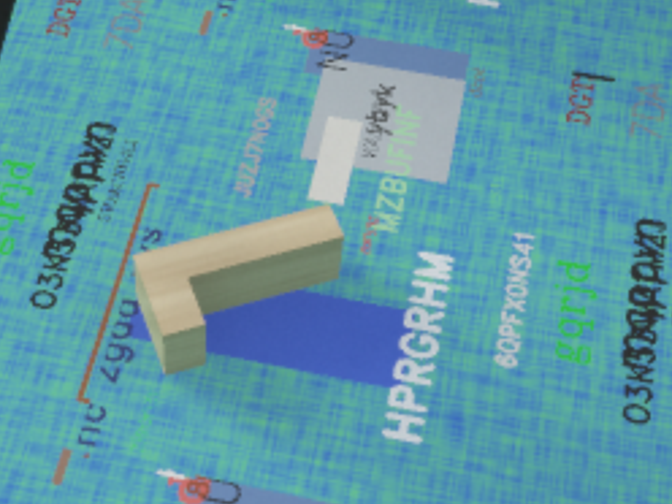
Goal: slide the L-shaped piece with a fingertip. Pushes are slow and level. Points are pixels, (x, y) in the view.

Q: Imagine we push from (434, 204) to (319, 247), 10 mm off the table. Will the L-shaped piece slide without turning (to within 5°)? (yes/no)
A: yes
